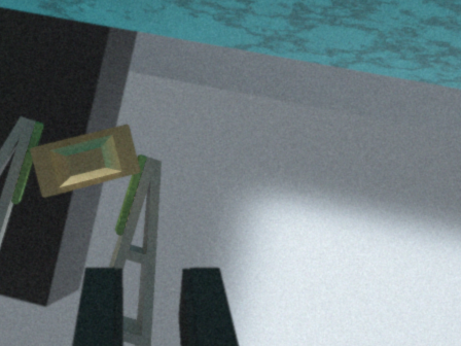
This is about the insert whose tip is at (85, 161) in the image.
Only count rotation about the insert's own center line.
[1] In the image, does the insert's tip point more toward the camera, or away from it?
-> Toward

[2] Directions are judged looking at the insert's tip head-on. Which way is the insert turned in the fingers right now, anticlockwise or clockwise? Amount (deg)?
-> Anticlockwise, 32 deg
